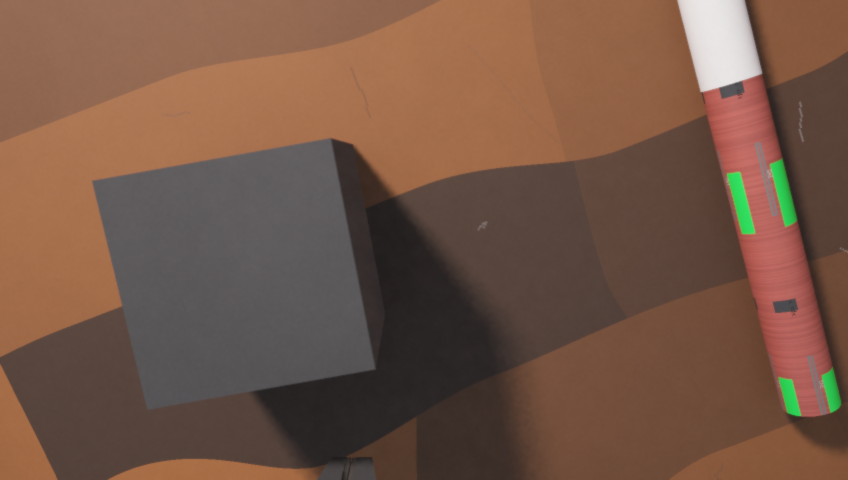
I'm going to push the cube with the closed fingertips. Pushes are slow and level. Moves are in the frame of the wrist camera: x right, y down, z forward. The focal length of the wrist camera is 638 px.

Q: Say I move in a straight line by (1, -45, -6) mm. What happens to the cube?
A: It slides, and turns counterclockwise by about 15° (seen from above).
